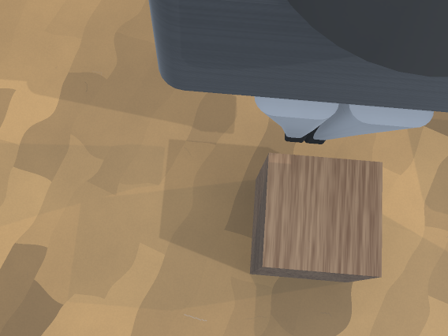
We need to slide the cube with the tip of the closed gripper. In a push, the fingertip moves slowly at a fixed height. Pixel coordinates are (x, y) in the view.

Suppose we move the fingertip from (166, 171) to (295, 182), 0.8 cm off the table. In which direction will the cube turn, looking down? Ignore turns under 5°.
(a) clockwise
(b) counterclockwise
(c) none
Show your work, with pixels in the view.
In the view, it goes mostly right.
The center of mass is at (311, 222). Projected to the push's height, it's at (303, 227).
The push's line passes above the center of mass.
Pushing right, above the center of mass, turns it clockwise.
Answer: a
